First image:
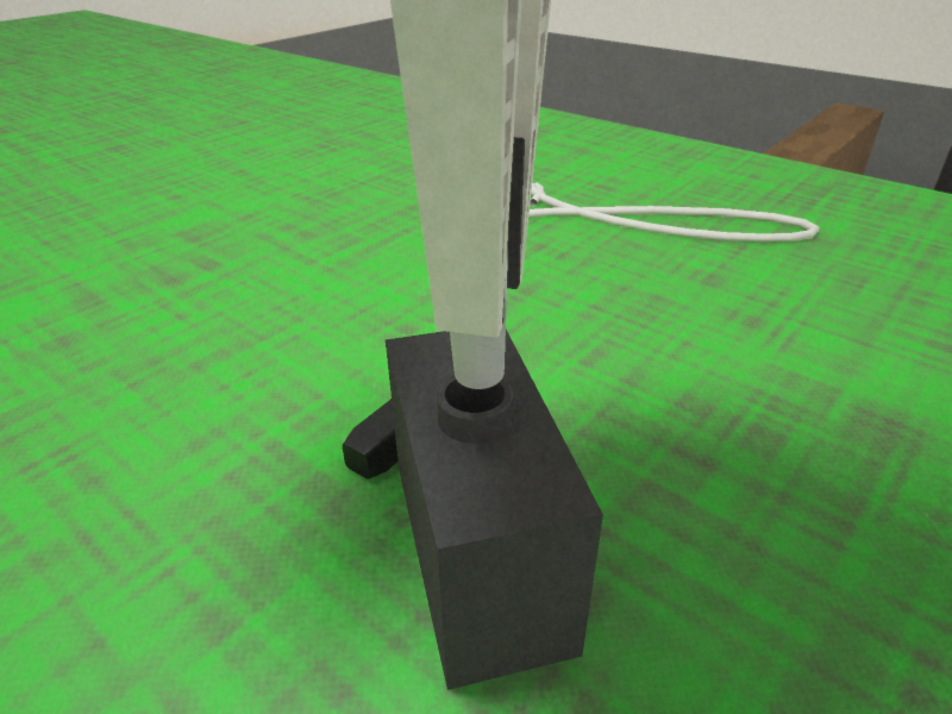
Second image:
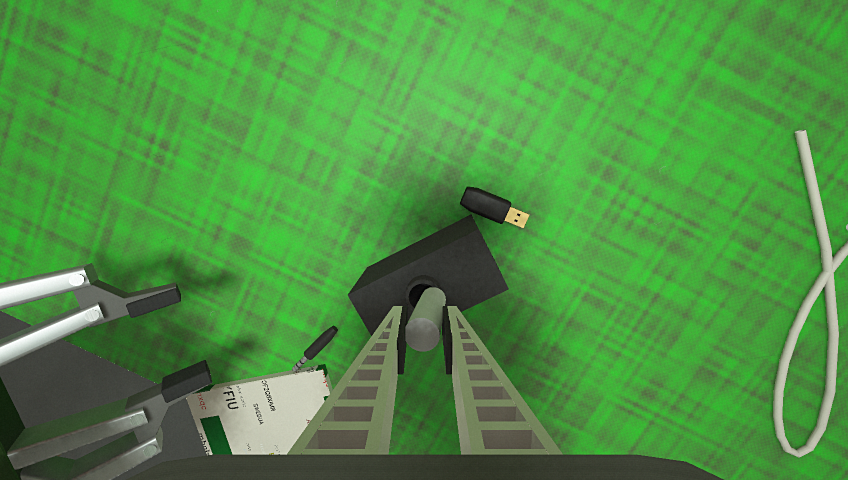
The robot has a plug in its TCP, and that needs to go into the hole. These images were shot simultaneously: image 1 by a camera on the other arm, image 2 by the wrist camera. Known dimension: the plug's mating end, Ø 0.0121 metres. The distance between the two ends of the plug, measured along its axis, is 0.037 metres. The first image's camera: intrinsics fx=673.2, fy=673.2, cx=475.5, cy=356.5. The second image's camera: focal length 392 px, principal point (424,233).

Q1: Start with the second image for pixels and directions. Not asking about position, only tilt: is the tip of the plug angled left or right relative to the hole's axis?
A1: right
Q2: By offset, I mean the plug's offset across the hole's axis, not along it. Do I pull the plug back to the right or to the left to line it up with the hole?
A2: left
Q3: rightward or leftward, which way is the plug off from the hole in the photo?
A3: rightward
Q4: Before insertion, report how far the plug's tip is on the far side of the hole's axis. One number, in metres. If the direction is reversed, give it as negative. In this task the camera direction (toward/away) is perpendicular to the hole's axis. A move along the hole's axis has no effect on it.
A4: -0.001
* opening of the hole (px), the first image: (474,393)
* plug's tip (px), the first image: (479,372)
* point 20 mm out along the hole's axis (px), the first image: (473,315)
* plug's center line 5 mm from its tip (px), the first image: (478,354)
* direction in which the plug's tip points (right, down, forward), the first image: [0.03, 0.76, 0.65]
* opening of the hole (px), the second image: (423,297)
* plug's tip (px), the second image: (433,299)
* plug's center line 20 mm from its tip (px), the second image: (427,316)
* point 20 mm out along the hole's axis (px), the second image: (420,314)
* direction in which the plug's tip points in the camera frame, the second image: [0.14, -0.18, 0.97]
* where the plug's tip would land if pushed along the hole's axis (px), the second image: (433,297)
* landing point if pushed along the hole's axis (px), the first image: (479,379)
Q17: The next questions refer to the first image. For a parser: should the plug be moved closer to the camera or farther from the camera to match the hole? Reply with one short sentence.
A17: It should be moved closer to the camera.
